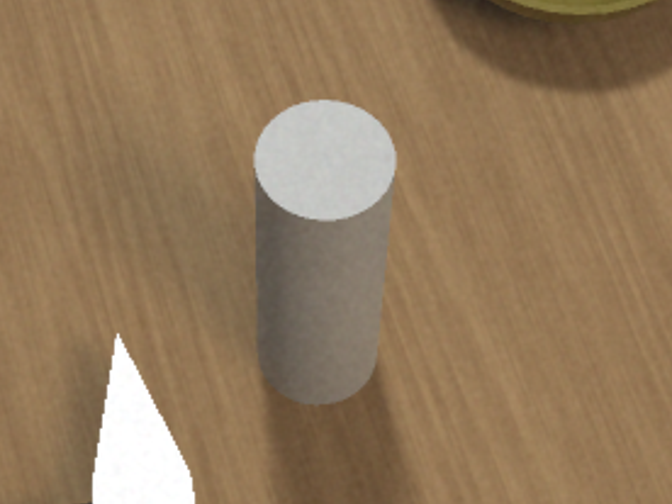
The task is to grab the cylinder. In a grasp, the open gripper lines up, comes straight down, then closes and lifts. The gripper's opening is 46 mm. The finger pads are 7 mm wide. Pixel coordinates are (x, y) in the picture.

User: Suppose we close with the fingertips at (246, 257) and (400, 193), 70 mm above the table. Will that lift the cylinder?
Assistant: Yes
